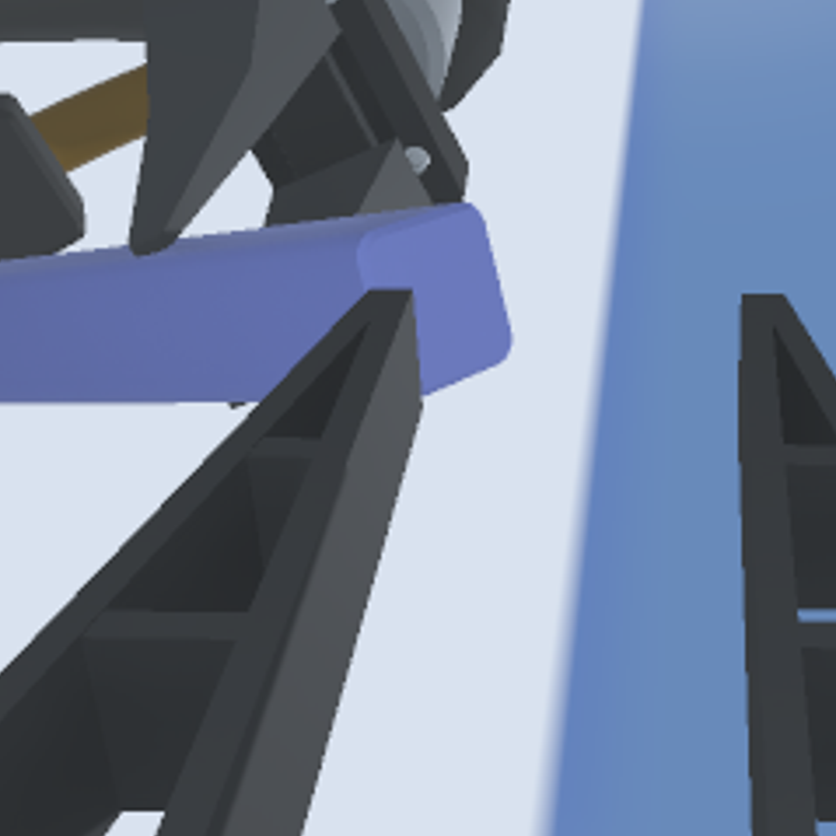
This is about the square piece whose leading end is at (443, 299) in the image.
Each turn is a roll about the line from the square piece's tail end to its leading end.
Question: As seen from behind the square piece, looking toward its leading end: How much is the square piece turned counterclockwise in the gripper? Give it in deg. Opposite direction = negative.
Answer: +18
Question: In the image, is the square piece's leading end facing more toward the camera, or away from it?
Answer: toward
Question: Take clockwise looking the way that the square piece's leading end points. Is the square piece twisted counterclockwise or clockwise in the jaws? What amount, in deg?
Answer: 18° counterclockwise
